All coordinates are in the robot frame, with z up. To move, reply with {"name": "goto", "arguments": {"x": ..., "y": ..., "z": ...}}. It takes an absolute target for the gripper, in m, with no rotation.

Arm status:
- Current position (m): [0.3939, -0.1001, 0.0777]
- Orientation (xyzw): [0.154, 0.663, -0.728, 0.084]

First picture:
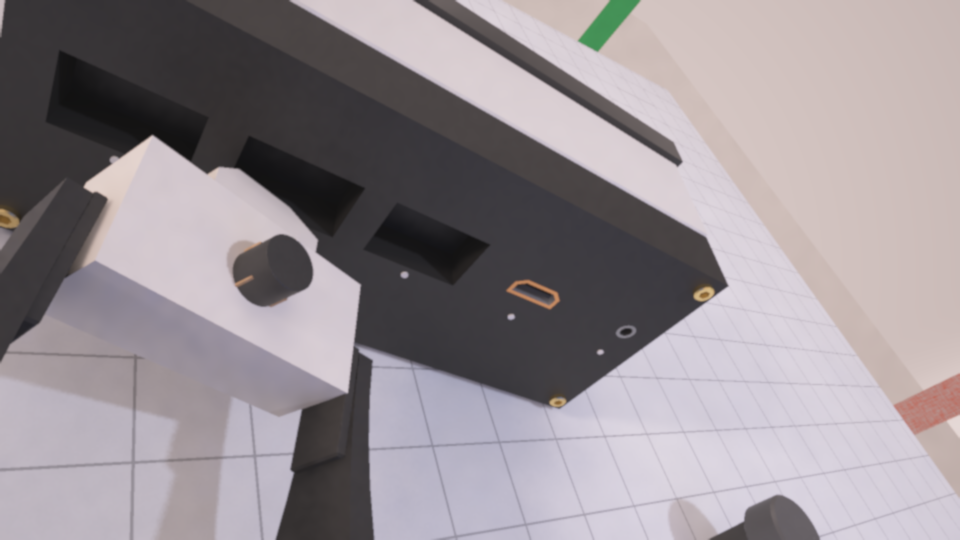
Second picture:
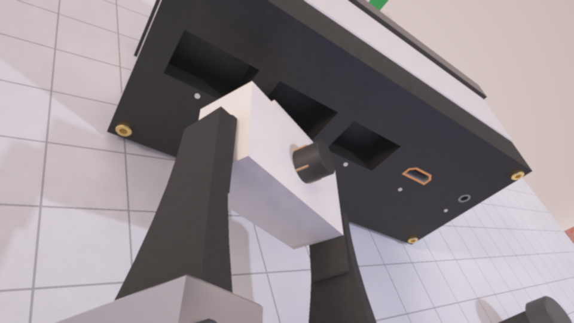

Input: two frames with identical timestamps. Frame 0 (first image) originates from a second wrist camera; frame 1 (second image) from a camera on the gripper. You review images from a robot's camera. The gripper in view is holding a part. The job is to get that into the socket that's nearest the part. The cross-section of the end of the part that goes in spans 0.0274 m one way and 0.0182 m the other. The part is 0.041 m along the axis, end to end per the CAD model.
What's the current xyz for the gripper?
[0.3939, -0.1001, 0.0777]
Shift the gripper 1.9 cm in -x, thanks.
{"name": "goto", "arguments": {"x": 0.3749, "y": -0.1001, "z": 0.0777}}
